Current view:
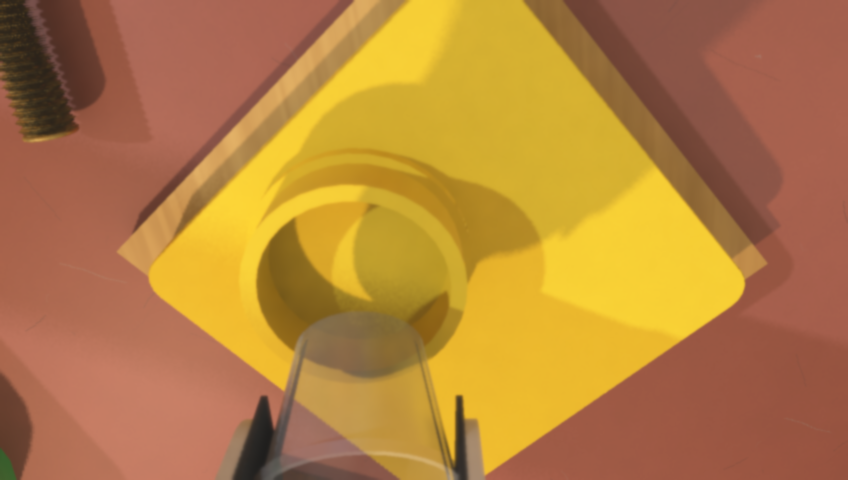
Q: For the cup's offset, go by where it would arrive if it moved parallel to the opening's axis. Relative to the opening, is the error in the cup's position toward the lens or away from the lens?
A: Away from the lens

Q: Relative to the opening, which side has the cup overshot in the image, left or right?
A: Right

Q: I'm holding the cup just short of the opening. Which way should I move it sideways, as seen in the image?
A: Left.

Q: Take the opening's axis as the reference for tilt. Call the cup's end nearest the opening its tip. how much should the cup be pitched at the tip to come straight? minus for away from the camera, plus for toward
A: -18°

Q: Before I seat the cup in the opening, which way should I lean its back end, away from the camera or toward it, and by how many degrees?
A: Toward the camera, by 18 degrees.

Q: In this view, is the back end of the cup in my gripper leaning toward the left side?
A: No

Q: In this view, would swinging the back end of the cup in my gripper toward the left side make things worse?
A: No
